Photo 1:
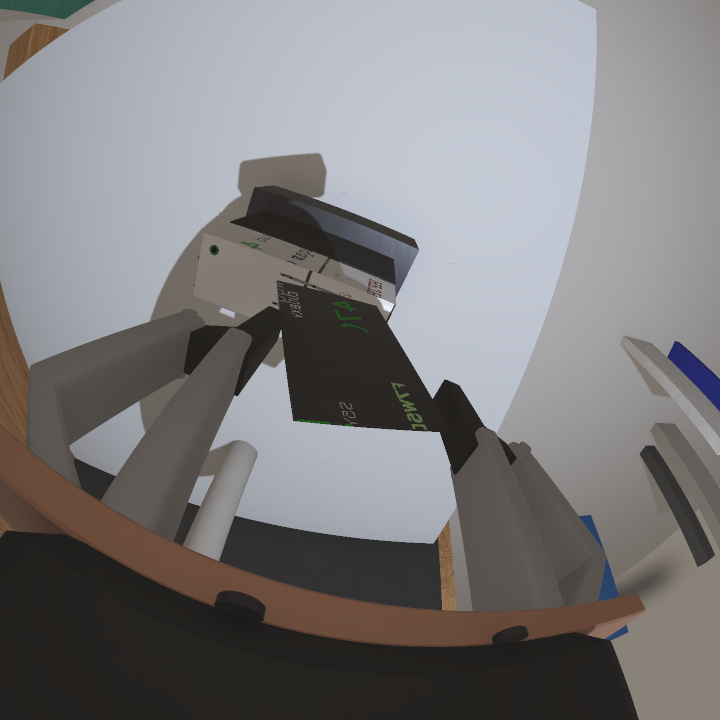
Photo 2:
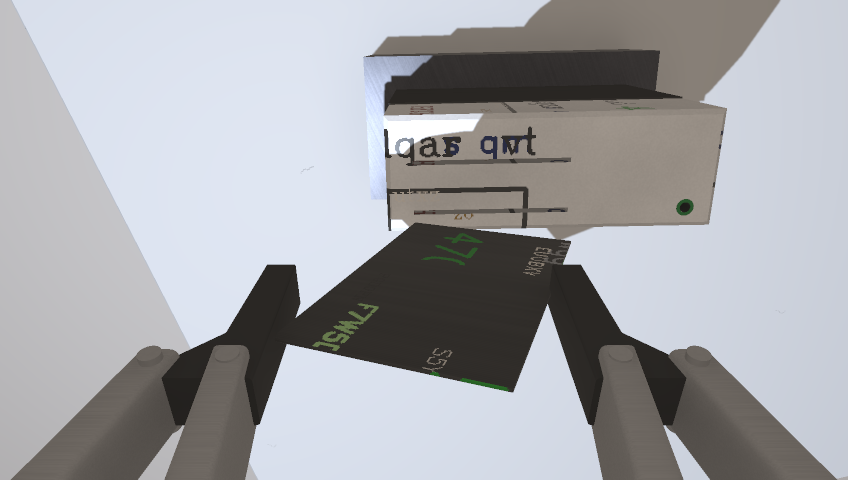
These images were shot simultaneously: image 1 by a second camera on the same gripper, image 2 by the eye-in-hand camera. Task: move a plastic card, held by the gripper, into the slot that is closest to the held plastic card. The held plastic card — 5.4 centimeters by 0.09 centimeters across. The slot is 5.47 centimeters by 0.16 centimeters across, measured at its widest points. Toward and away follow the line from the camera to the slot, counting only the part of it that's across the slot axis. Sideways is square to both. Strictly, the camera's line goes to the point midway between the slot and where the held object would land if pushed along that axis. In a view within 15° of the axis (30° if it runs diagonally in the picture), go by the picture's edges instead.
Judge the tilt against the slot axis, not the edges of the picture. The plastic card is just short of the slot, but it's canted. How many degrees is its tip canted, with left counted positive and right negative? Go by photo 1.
+21°
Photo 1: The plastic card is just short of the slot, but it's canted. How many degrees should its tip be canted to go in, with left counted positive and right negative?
-21°
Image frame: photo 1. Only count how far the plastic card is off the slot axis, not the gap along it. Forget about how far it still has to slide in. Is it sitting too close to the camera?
Yes
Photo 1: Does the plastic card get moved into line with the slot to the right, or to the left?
left
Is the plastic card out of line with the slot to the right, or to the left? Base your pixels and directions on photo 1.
right
